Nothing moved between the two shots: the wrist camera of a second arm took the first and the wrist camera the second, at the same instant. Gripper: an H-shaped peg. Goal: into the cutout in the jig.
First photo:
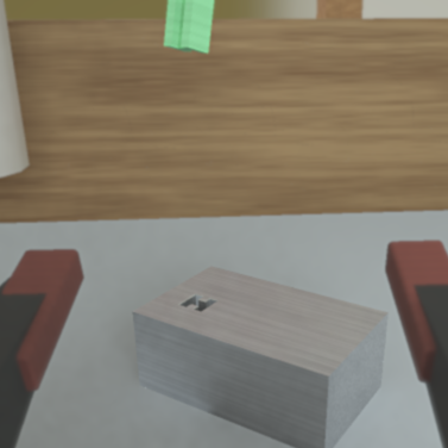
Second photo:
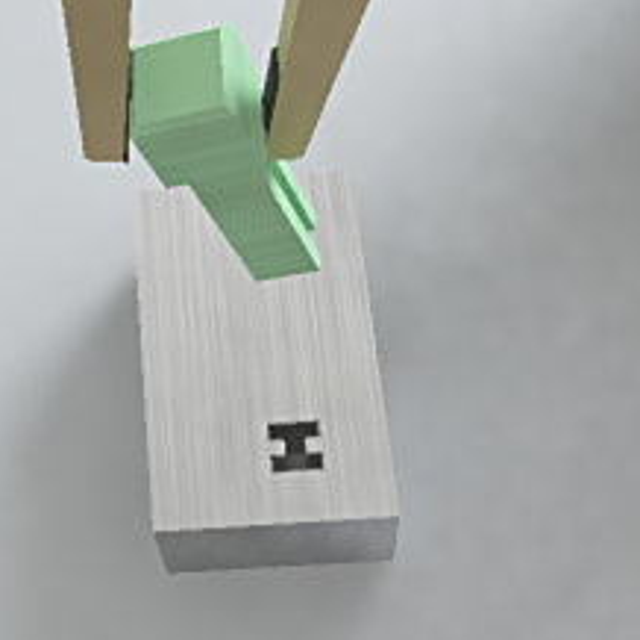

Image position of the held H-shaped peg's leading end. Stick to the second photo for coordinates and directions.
[285, 247]
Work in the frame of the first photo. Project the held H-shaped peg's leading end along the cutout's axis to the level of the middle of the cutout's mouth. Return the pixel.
[198, 302]
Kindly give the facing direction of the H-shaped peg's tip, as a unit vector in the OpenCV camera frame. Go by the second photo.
[0.44, 0.43, 0.79]
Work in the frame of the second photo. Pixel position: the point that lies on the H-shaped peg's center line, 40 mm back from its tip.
[194, 103]
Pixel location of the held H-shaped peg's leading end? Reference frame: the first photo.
[186, 49]
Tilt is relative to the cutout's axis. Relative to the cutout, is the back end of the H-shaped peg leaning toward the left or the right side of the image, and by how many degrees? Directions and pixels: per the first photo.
Toward the right side, 9 degrees
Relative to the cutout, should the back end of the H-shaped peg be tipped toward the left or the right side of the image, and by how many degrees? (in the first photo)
Toward the left side, 9 degrees
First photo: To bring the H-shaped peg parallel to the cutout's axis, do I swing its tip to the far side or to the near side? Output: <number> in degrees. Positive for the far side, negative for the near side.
11
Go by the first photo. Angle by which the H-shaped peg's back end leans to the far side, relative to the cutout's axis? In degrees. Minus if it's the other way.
11
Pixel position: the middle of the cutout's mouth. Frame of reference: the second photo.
[295, 446]
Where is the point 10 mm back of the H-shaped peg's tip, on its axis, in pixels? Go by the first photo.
[189, 12]
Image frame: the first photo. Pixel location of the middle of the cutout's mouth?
[198, 302]
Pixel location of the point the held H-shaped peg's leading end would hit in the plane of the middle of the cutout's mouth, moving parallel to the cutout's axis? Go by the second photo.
[296, 446]
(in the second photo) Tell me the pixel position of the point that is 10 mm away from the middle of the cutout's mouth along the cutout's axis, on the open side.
[294, 427]
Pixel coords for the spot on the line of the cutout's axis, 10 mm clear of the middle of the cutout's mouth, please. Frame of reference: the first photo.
[197, 276]
